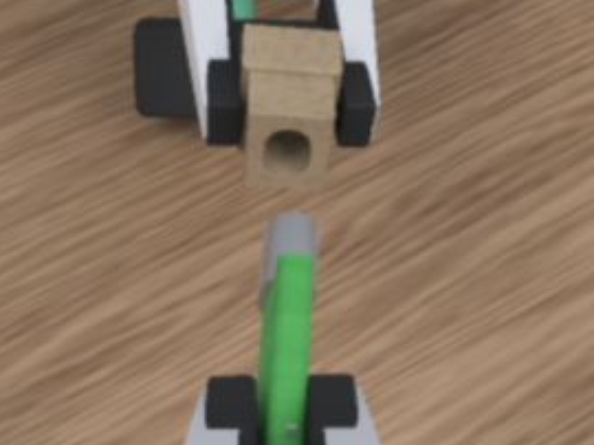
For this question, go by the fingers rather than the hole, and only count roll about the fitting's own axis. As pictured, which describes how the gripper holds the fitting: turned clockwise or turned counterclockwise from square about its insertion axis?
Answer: It's held turned clockwise from square.
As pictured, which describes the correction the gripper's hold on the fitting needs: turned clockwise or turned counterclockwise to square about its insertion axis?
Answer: It needs to be turned counterclockwise.
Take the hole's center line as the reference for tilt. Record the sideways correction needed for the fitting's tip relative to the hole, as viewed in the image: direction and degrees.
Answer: Left, 3°
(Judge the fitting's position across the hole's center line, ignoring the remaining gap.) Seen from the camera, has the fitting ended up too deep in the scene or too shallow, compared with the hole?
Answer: Too shallow
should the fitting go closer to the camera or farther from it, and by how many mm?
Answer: farther from the camera, 10.2 mm
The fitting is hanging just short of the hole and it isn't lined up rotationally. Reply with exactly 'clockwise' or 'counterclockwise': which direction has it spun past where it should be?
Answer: clockwise
